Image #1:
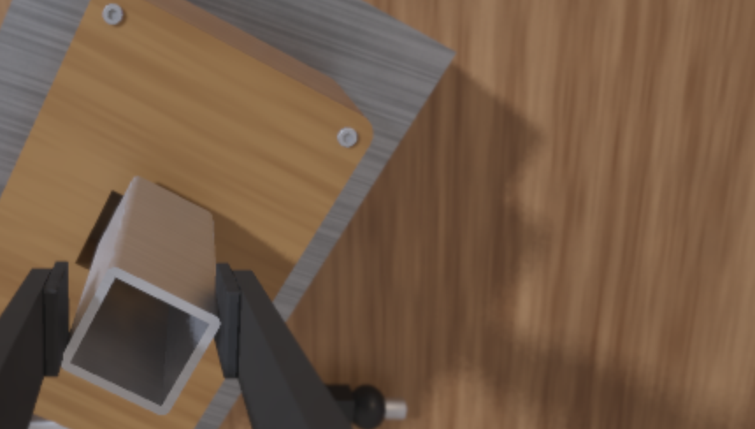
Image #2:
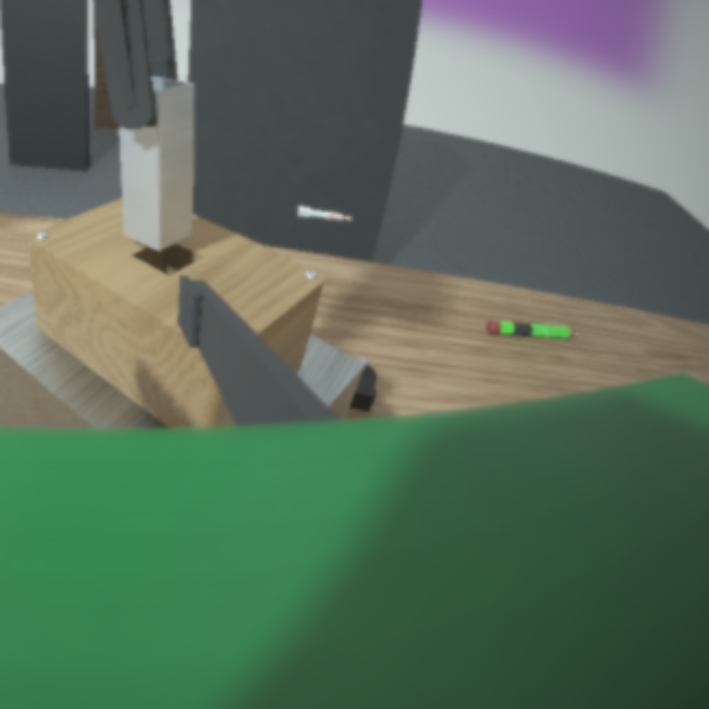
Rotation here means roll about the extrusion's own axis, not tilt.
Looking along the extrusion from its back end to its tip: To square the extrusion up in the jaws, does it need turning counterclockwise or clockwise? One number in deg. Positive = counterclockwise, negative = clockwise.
26
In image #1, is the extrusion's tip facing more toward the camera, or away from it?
Away
